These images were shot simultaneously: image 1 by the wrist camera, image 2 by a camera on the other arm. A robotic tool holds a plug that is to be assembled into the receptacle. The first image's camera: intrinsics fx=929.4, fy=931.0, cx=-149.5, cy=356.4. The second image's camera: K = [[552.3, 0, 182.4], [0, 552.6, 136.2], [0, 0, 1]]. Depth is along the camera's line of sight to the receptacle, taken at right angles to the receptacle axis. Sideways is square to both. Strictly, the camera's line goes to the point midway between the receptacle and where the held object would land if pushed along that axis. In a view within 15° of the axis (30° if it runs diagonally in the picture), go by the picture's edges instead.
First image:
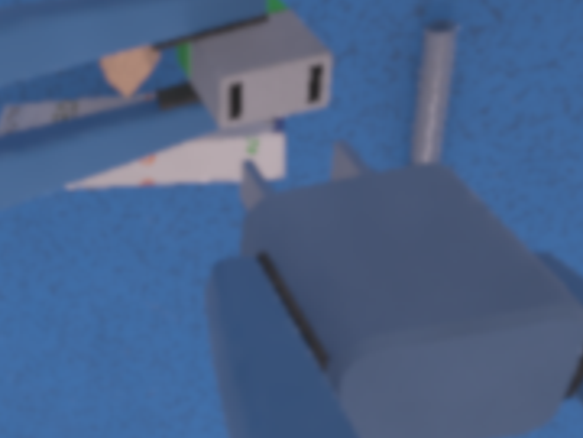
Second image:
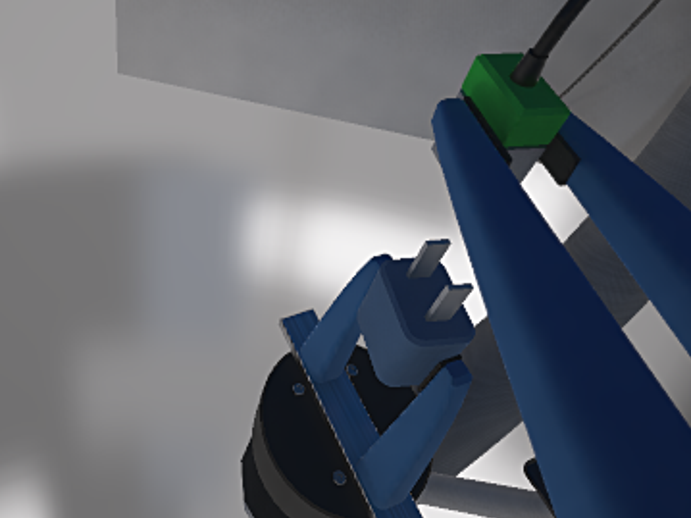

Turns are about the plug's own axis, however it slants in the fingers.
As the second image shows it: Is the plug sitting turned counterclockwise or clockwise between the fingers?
Clockwise
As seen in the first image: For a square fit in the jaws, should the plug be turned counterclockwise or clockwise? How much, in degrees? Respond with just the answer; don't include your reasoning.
13° clockwise
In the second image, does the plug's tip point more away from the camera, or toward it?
Toward
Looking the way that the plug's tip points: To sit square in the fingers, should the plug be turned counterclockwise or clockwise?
Clockwise
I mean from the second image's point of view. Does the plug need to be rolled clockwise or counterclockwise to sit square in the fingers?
Counterclockwise
